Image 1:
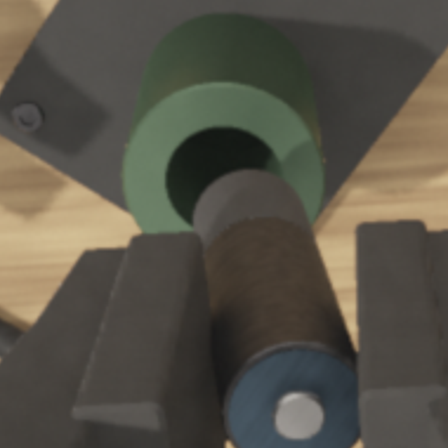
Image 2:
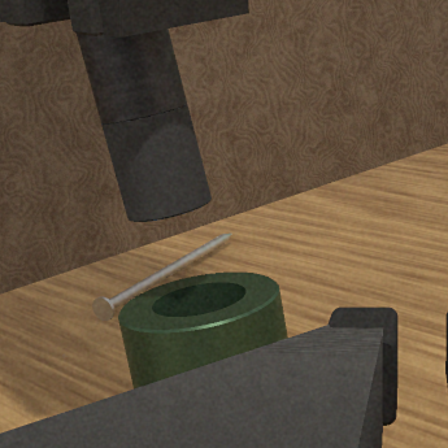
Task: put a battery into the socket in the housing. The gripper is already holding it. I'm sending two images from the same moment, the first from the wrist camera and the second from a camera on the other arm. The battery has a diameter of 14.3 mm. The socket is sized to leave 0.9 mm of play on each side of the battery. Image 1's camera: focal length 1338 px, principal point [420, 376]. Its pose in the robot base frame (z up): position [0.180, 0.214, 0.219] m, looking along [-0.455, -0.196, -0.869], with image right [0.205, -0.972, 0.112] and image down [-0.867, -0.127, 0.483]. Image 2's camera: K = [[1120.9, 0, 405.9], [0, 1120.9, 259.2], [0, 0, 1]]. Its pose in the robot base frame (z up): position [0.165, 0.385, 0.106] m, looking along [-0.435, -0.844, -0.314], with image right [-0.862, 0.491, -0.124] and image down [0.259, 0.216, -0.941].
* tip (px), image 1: [250, 223]
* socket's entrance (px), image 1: [224, 182]
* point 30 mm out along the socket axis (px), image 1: [221, 274]
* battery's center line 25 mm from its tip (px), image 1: [270, 303]
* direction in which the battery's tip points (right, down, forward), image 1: [-0.20, -0.45, 0.87]
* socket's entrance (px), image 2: [199, 299]
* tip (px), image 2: [170, 210]
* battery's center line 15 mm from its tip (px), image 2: [147, 123]
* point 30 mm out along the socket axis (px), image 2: [165, 127]
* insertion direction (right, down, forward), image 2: [0.12, 0.94, 0.31]
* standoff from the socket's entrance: 15.4 mm
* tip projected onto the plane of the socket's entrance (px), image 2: [187, 295]
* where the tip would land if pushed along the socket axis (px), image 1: [249, 179]
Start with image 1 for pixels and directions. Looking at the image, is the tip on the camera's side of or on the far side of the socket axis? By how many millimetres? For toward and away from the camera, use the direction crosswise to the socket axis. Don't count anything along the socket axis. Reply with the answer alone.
0.6 mm to the camera's side
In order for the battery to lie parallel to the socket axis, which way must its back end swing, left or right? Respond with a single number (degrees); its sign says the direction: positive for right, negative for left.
-5
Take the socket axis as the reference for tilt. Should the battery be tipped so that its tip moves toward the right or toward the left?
Its tip should move toward the right.
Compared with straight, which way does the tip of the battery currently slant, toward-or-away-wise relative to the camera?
Away from the camera
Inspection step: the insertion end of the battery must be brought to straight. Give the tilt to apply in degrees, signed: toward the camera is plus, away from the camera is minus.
2°
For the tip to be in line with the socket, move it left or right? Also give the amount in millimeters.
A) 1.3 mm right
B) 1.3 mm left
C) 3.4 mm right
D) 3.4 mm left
D
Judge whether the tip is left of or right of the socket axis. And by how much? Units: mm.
3.4 mm right
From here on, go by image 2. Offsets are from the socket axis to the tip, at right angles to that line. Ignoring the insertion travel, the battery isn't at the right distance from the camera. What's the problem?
It's too far from the camera.
